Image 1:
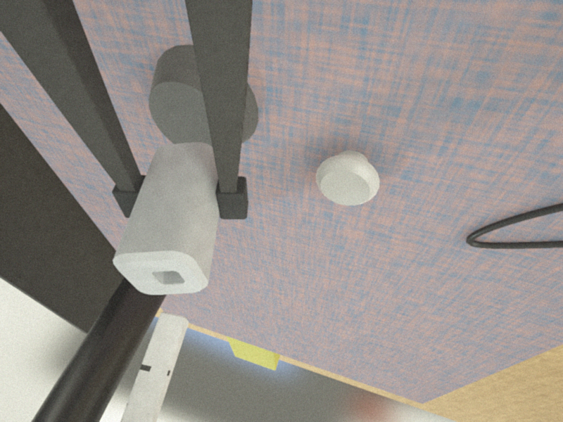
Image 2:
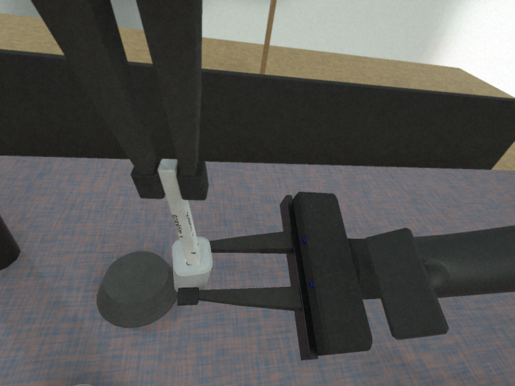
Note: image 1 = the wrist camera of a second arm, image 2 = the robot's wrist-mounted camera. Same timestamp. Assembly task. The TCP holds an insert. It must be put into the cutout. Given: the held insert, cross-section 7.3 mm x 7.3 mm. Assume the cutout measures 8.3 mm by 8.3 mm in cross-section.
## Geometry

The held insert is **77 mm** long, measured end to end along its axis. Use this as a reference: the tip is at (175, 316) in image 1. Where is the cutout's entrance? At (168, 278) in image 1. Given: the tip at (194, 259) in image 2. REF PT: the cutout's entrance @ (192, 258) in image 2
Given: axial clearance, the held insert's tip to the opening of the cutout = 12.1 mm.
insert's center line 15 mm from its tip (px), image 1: (155, 374)
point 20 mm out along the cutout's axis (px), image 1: (151, 345)
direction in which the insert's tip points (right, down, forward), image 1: [0.19, -0.85, 0.49]
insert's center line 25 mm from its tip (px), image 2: (187, 236)
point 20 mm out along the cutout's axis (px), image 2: (194, 247)
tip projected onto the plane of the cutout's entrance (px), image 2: (193, 265)
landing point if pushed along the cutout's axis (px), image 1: (184, 278)

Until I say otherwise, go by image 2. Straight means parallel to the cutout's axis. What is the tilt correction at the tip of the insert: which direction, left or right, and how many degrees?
Left, 11.7°

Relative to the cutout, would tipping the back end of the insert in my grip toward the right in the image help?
Yes

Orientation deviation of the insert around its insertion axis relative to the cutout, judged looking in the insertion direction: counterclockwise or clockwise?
clockwise

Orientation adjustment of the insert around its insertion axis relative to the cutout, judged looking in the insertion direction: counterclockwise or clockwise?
counterclockwise

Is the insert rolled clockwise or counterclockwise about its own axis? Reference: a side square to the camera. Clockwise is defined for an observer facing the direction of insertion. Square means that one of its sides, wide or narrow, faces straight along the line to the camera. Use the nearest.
clockwise

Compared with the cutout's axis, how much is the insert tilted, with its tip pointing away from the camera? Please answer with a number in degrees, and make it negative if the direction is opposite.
-9.9

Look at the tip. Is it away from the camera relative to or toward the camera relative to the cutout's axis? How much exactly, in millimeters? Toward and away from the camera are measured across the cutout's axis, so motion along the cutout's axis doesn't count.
5 mm toward
